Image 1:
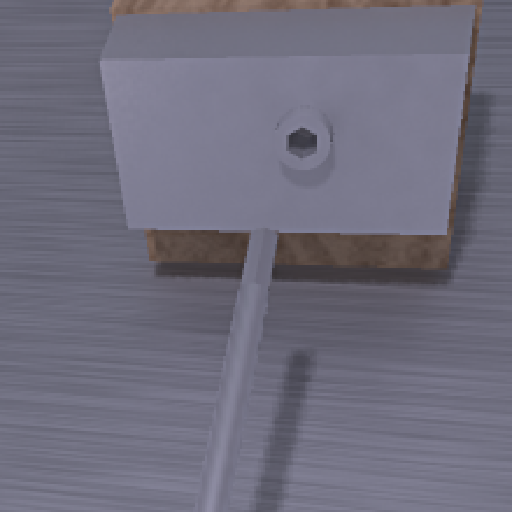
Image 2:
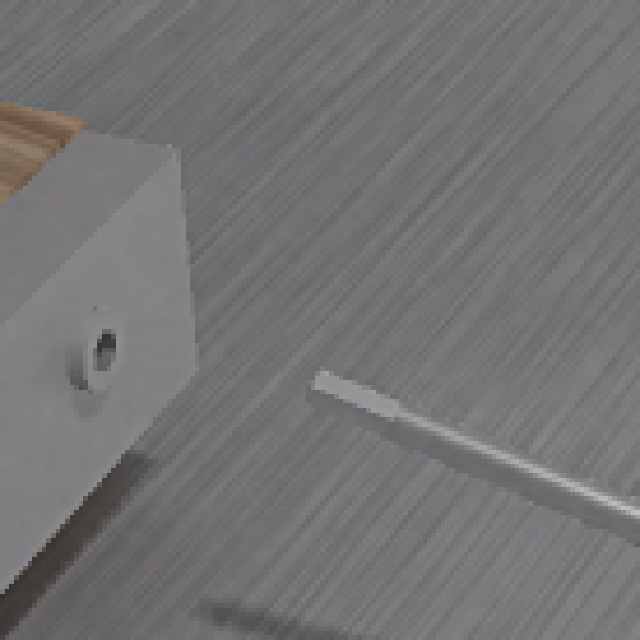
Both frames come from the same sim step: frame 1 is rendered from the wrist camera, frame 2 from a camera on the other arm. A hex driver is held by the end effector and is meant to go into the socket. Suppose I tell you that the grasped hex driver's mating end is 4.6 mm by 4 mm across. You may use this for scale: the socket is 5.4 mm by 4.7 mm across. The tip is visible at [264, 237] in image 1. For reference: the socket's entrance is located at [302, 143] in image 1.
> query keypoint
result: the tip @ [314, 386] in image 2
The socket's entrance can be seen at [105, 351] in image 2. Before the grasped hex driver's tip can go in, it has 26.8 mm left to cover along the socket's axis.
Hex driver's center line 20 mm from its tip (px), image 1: [242, 352]
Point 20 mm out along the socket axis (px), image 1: [283, 224]
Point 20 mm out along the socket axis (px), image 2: [265, 388]
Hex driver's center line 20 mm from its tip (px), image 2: [482, 457]
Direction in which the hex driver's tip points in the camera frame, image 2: [-0.89, -0.40, 0.20]
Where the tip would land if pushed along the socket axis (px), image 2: [95, 336]
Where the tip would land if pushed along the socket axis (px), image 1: [291, 125]
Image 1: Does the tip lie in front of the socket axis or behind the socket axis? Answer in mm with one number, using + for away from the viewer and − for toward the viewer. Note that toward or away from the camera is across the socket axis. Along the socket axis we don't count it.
-3
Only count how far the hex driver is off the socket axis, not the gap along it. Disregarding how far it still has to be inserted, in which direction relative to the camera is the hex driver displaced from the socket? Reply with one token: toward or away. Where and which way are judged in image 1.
toward
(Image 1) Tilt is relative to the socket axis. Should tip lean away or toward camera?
away
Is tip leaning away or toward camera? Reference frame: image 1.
toward
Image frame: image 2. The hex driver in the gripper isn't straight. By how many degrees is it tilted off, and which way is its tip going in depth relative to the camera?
7°, tip toward the camera
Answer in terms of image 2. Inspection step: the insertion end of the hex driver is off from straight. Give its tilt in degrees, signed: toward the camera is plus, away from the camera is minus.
7°
